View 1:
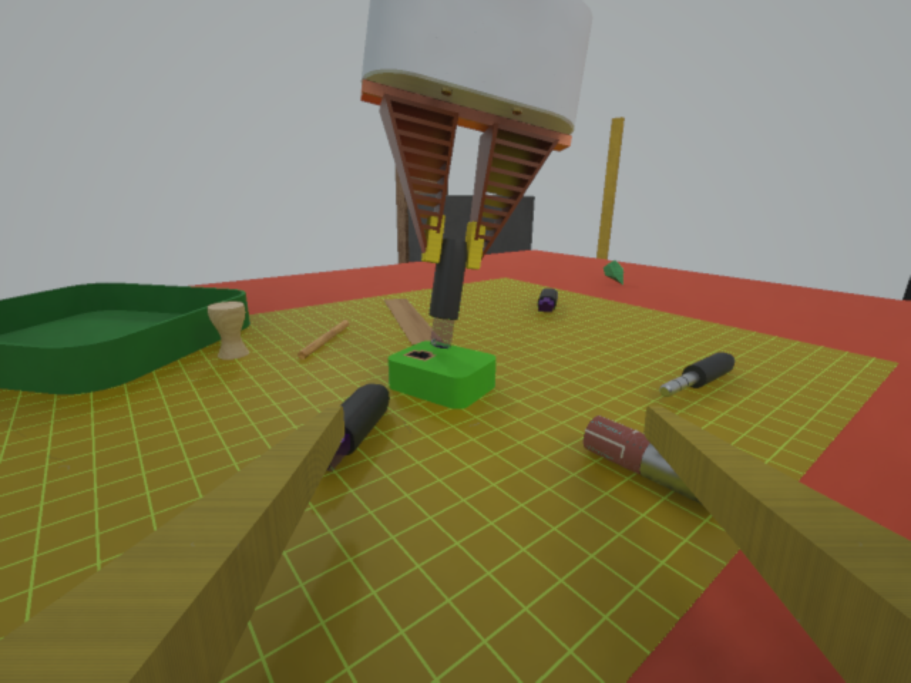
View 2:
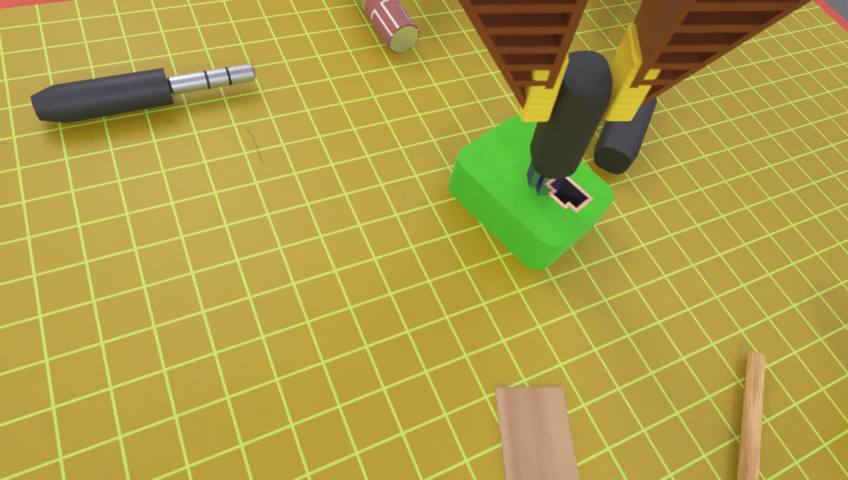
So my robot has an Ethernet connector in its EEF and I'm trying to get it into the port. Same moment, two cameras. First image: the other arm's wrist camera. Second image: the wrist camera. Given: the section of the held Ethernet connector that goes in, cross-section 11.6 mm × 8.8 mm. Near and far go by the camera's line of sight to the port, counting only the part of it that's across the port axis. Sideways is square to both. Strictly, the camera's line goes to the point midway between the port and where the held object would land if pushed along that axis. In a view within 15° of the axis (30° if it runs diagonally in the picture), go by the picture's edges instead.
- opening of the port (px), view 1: (419, 355)
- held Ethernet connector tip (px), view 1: (439, 346)
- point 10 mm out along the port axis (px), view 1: (419, 336)
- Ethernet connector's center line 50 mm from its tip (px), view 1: (452, 249)
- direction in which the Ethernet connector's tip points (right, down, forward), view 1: [-0.14, 0.98, 0.12]
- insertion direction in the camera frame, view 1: [-0.01, 0.95, 0.32]
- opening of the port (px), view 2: (569, 191)
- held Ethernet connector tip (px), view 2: (544, 179)
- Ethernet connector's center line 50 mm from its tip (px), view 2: (582, 84)
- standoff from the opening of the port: 4.2 mm
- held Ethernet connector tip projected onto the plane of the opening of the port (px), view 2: (539, 187)
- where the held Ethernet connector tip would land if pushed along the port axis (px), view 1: (439, 354)
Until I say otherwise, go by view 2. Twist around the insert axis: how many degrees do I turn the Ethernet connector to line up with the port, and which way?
37°, counterclockwise
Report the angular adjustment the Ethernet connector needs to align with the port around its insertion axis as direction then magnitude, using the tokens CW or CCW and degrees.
CCW 37
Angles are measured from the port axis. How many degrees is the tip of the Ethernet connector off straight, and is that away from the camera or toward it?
14°, away from the camera
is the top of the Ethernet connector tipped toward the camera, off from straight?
yes
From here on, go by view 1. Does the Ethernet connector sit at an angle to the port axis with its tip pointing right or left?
left
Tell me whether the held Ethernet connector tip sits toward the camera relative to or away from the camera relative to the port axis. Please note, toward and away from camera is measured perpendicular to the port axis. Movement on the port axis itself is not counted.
away
